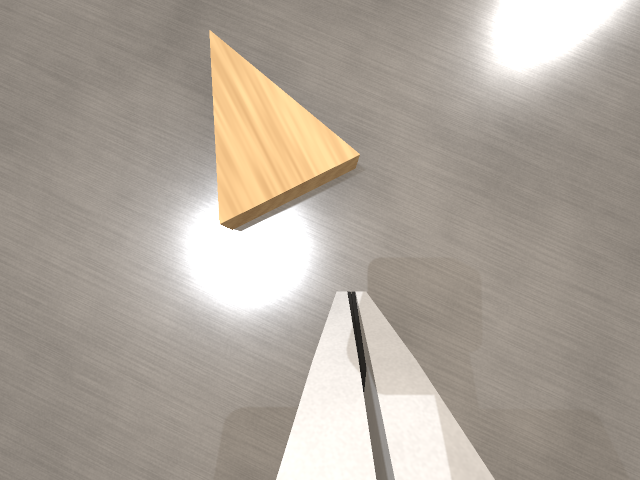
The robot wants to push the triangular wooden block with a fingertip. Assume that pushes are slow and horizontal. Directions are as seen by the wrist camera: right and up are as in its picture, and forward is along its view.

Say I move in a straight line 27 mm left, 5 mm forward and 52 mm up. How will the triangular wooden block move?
It slides along with almost no turn.
